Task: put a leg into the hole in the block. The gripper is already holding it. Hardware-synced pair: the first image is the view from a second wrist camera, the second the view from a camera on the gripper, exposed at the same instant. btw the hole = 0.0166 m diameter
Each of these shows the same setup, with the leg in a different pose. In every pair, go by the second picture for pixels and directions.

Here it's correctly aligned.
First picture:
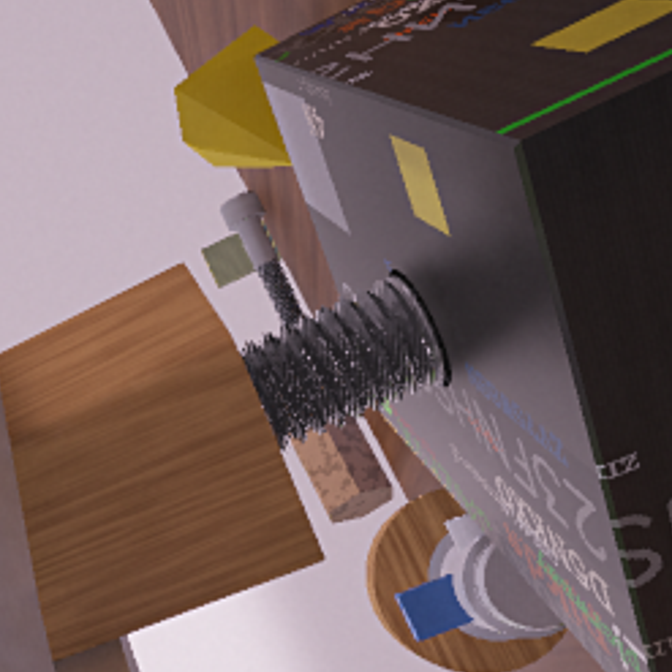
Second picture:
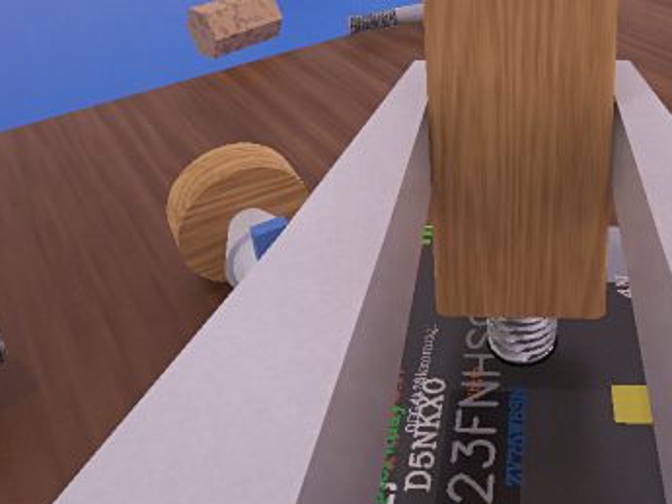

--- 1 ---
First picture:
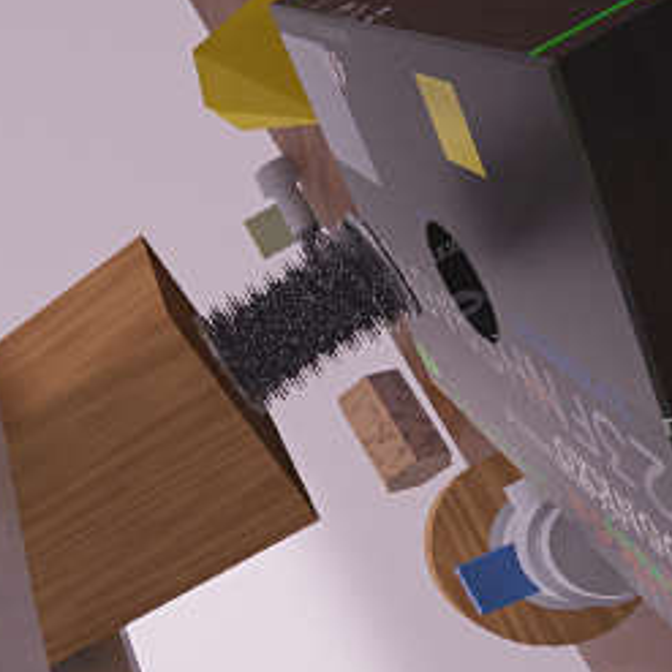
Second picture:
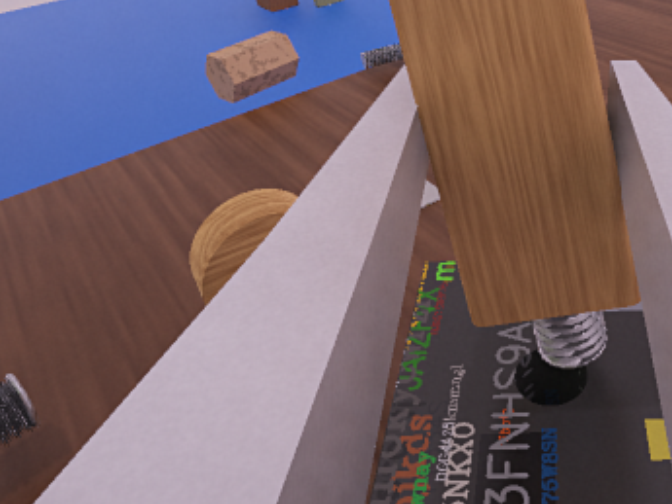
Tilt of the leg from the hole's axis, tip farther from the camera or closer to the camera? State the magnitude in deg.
1.8° closer
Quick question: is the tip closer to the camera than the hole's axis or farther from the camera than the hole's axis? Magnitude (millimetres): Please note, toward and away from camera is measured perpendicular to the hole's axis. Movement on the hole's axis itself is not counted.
2.8 mm farther

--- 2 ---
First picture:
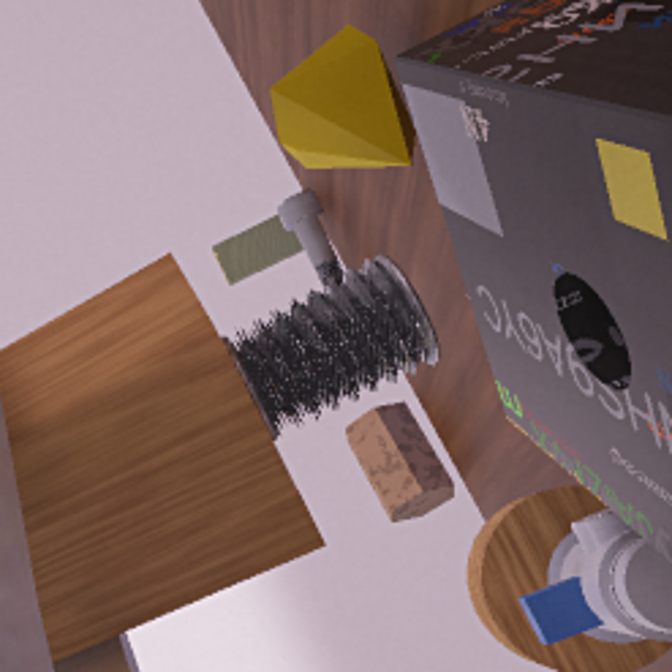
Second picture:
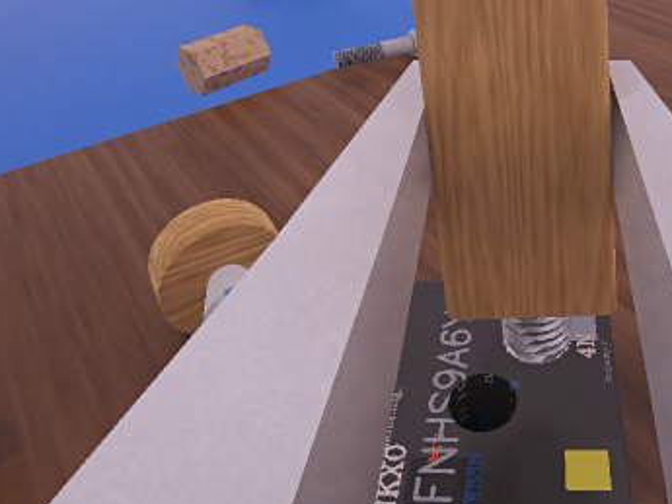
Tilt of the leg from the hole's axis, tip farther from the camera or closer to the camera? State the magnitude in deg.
0.5° closer
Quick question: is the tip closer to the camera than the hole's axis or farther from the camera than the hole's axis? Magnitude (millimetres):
0.3 mm farther
